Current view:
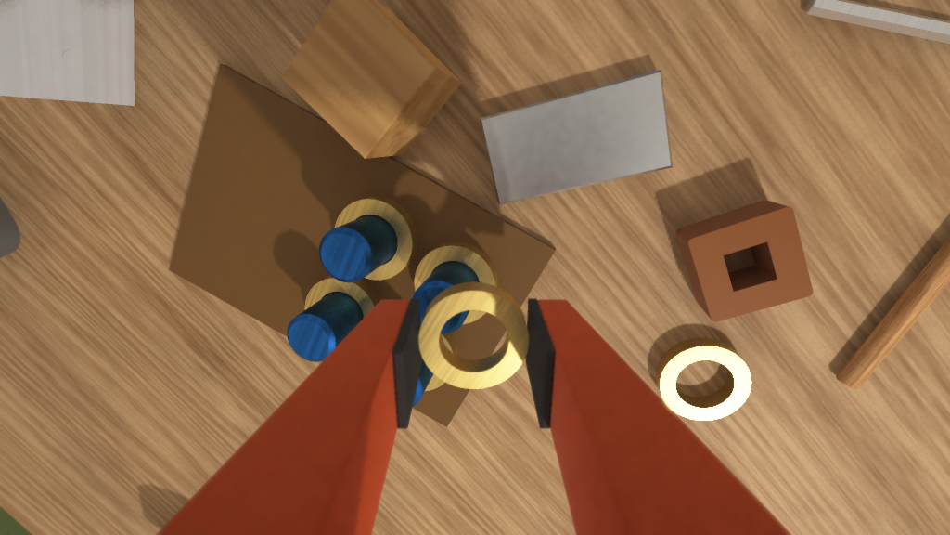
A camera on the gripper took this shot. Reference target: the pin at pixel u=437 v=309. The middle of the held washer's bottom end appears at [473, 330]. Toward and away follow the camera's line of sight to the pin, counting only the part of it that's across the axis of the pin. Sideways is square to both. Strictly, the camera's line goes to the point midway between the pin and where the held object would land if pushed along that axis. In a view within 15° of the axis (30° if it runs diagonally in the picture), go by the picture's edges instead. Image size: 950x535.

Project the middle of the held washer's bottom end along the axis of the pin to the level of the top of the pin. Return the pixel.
[479, 318]

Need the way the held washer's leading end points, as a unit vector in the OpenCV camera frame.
[0.00, -0.33, 0.94]

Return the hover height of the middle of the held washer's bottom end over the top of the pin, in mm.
7.8 mm

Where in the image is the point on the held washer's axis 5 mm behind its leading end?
[473, 340]

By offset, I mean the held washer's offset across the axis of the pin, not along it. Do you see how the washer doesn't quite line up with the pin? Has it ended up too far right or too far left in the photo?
It's ended up too far right.

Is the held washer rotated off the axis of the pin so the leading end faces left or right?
Left

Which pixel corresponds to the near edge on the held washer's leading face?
[498, 287]
